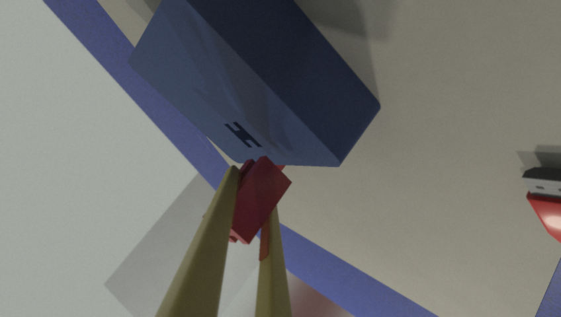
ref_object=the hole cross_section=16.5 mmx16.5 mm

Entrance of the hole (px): (242, 135)
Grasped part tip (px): (269, 170)
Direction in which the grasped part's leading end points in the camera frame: [0.53, -0.72, 0.45]
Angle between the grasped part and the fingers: 43.3°
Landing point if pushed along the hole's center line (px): (281, 155)
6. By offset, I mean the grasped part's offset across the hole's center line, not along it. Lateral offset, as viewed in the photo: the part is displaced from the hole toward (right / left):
Right
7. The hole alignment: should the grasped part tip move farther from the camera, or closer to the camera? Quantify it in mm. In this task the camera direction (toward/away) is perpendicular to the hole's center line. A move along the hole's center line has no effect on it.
Farther, 13 mm
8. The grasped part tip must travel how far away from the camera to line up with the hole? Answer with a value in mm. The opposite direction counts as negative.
13
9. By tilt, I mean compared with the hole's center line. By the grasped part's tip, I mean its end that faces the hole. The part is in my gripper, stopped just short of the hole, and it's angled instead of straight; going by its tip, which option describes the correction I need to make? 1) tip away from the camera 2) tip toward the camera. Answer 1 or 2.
2
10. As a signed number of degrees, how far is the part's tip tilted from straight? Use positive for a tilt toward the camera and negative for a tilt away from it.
-9.2°
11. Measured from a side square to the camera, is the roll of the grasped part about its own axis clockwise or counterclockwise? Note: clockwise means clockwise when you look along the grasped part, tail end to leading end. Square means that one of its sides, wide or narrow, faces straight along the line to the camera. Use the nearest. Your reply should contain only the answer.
Clockwise
